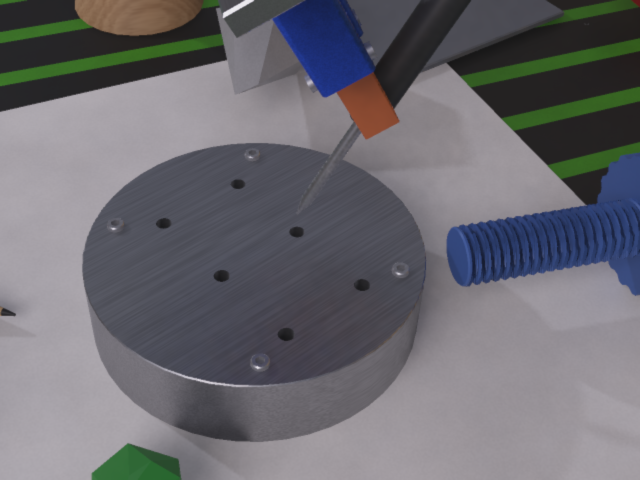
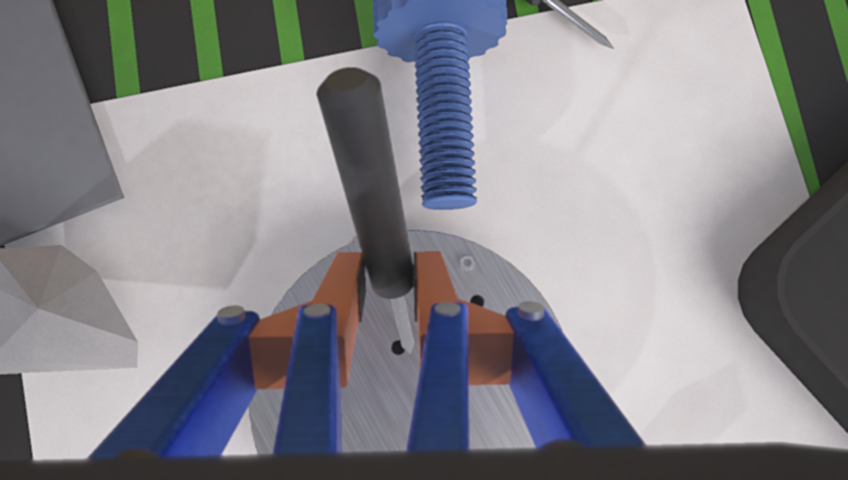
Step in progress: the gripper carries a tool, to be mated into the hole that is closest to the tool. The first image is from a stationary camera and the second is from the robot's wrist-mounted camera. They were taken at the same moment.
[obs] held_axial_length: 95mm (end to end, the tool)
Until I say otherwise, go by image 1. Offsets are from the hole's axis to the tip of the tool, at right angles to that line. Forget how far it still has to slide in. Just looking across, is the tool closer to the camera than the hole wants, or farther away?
closer
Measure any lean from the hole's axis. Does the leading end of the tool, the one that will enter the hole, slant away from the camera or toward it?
toward
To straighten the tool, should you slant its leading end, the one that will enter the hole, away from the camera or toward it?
away
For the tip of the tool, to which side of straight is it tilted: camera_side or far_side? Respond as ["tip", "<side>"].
["tip", "camera_side"]
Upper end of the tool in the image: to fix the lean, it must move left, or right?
left
